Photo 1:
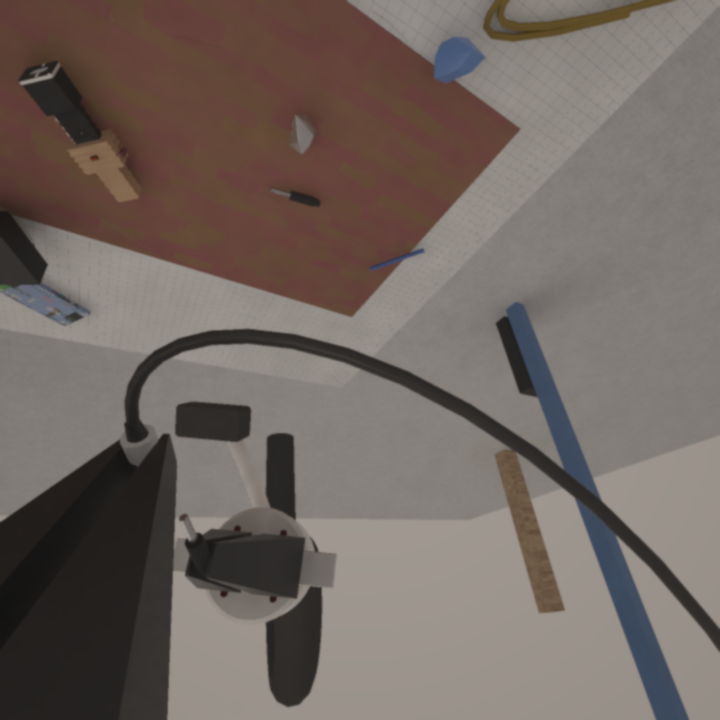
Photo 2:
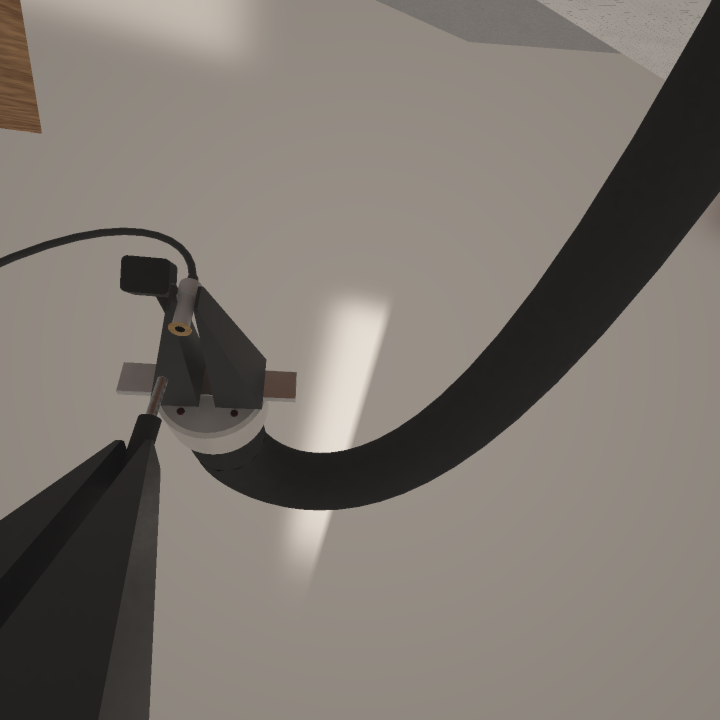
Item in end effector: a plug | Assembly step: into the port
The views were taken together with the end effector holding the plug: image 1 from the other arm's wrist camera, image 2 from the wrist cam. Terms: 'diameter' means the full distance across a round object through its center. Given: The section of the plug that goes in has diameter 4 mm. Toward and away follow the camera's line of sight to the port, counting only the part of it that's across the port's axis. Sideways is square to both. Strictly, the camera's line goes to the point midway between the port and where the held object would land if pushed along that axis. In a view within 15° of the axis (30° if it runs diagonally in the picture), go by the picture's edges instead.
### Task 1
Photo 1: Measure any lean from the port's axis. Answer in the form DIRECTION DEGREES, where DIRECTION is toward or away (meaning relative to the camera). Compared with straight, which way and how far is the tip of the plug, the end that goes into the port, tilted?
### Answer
away 3
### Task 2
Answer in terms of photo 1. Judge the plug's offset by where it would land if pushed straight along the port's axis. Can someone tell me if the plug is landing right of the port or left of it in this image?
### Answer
It's landing right of it.
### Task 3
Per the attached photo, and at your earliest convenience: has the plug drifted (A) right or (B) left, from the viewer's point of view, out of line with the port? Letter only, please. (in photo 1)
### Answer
A
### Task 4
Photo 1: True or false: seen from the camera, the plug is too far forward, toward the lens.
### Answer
False
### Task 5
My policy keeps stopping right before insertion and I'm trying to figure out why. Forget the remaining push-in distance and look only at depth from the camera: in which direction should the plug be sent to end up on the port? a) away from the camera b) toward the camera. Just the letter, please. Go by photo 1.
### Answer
b
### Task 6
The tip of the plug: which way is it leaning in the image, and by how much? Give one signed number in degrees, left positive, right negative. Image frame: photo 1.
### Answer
2°
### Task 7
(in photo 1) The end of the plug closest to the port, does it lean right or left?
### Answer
It leans left.
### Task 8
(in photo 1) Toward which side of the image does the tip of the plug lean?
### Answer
Left
